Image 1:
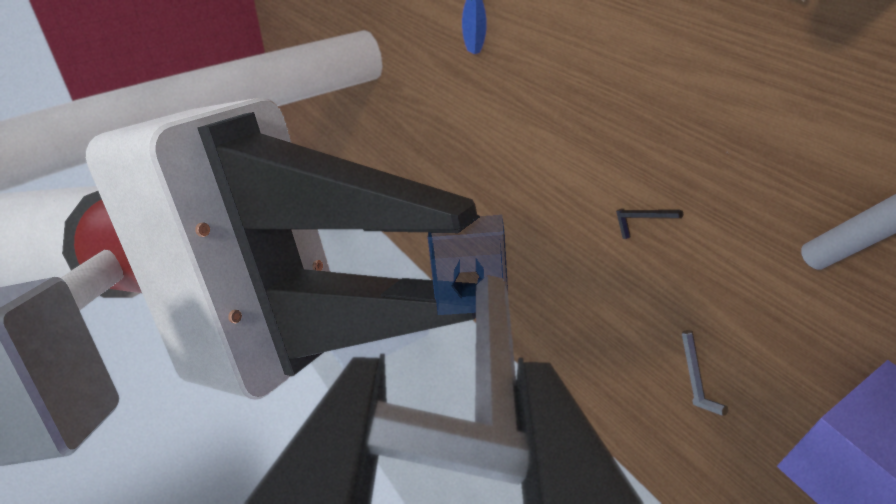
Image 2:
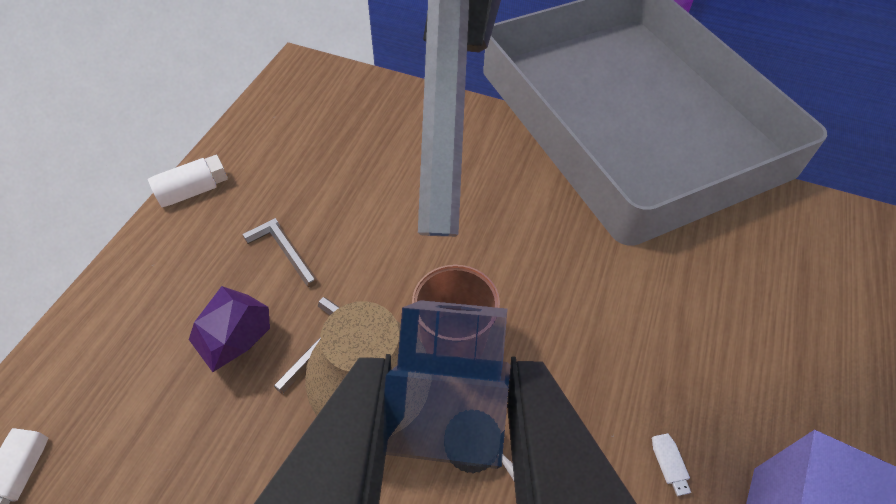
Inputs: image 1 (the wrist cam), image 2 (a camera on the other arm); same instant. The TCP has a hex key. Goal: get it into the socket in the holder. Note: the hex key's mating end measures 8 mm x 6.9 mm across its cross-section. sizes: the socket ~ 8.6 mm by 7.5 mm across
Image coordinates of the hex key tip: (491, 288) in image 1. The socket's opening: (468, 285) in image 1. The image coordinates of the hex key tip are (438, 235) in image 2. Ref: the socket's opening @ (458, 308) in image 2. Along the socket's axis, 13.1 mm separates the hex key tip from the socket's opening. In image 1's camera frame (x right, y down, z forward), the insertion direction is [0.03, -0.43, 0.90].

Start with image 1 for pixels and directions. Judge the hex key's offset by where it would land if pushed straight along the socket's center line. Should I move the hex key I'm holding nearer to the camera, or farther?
I should move it farther.

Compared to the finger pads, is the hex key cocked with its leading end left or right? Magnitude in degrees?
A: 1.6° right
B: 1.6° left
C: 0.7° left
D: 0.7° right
A

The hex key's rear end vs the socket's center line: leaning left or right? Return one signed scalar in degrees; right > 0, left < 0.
-0.9

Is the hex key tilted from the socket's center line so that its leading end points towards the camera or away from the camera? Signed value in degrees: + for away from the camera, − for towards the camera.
2.2

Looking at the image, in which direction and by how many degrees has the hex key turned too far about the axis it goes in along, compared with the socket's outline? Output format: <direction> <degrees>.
clockwise 18.3

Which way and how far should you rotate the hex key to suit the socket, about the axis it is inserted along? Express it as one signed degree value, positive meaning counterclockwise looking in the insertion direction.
+18.3°
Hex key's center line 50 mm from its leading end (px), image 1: (497, 419)
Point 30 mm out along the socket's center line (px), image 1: (469, 348)
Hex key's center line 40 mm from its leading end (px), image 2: (447, 30)
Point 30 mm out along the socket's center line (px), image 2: (472, 145)
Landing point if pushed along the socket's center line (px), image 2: (432, 302)
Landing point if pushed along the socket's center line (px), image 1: (490, 264)
